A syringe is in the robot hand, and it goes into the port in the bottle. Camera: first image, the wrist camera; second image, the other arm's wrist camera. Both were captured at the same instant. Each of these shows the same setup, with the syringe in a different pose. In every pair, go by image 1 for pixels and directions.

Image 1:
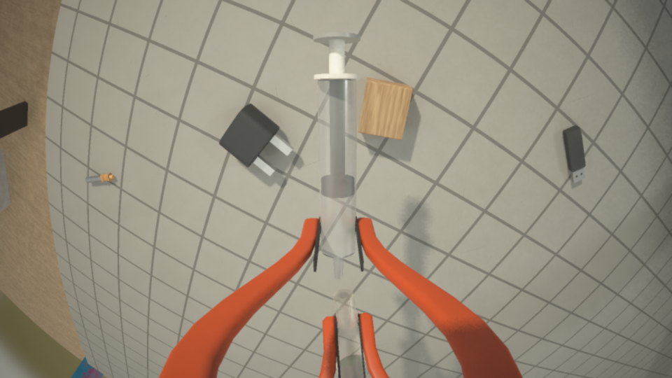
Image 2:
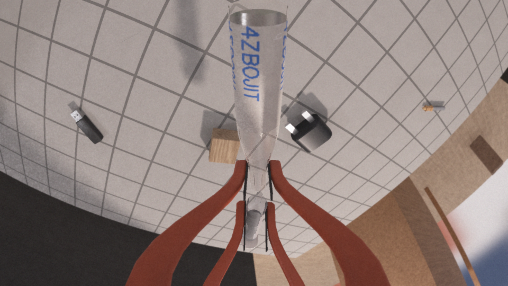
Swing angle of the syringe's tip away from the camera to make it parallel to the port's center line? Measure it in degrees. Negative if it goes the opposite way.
+2
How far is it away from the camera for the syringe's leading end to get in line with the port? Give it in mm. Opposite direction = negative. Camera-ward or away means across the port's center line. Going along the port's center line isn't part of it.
+0.4

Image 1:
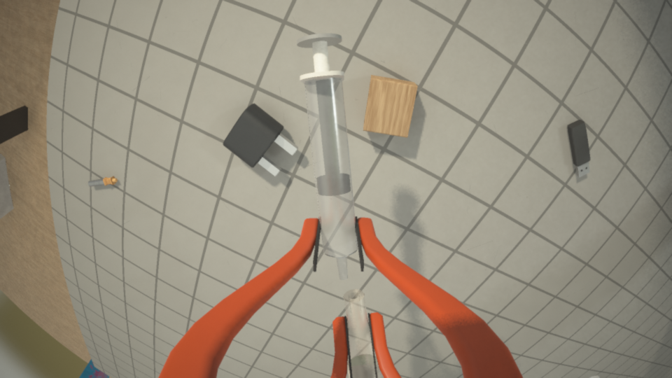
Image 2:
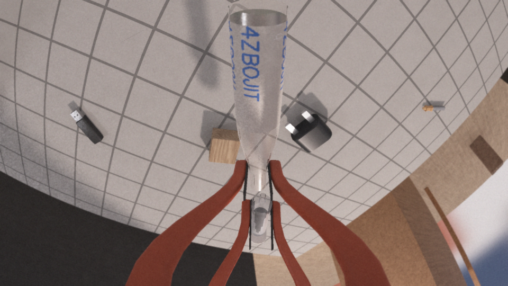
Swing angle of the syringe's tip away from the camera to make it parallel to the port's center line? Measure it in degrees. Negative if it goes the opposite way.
+6
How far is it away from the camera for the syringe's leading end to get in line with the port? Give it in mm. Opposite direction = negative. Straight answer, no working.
+0.9

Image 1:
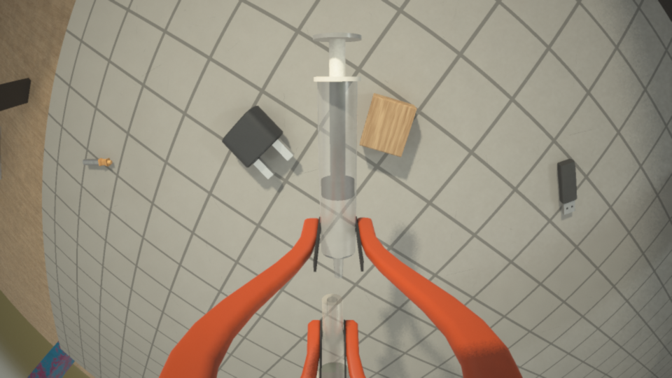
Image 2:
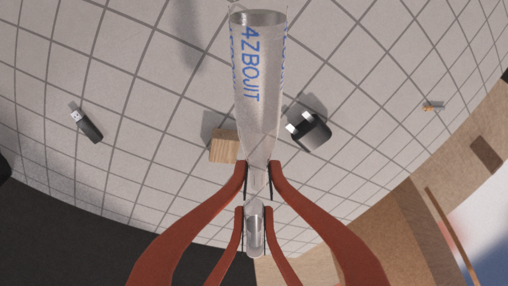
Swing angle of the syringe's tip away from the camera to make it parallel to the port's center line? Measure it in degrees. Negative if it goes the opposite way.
-4
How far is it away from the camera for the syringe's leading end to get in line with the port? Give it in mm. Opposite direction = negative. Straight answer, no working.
+0.1

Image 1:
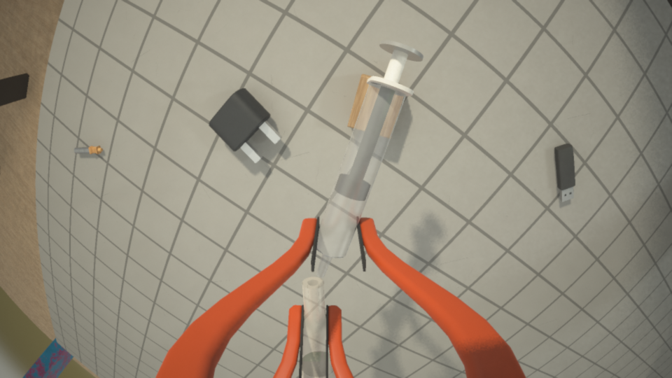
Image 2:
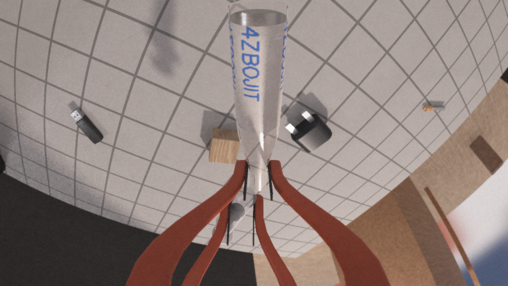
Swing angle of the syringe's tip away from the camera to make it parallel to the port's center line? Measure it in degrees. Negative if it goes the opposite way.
0
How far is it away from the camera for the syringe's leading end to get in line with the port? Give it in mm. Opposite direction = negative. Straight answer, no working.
-0.5
